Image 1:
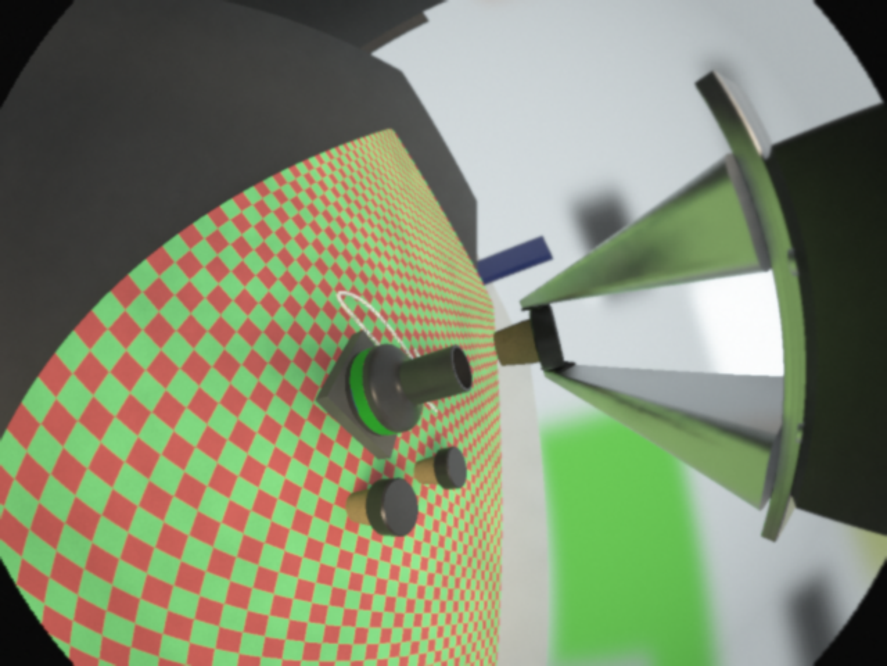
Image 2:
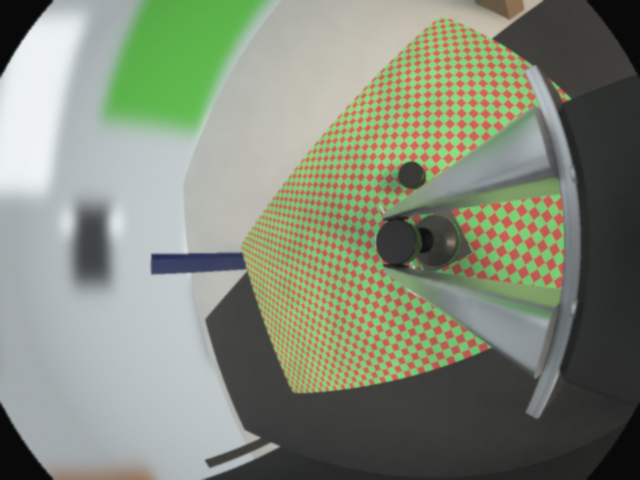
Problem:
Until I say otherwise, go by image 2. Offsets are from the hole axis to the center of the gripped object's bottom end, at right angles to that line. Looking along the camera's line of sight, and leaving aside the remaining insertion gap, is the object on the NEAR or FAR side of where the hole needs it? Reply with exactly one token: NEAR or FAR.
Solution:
FAR

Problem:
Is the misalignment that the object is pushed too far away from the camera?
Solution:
Yes

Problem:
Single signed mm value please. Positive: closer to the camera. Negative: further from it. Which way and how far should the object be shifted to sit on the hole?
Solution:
1.6

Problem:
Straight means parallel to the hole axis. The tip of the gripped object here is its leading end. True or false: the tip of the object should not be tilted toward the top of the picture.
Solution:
False

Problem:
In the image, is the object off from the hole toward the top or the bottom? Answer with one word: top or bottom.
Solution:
bottom

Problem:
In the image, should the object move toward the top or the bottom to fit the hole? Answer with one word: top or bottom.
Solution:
top
